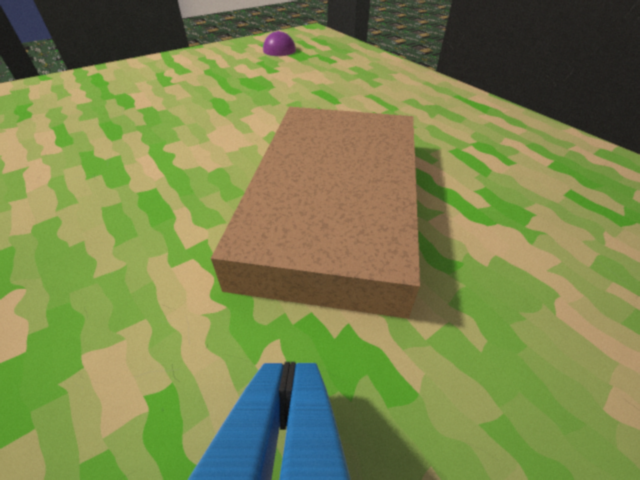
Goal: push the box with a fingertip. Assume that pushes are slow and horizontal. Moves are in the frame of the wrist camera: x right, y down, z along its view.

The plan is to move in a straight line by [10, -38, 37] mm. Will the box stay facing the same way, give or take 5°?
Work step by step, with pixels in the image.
The push goes from [290, 378] to [319, 262].
In the image, it goes mostly up.
The center of mass is at [335, 188].
The push's line passes through the center of mass.
Pushing up, through the center of mass, slides it with almost no turn.
Answer: Yes

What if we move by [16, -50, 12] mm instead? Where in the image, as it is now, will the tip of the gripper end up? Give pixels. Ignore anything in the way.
[333, 234]

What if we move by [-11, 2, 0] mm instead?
[260, 384]

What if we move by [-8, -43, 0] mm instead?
[268, 254]
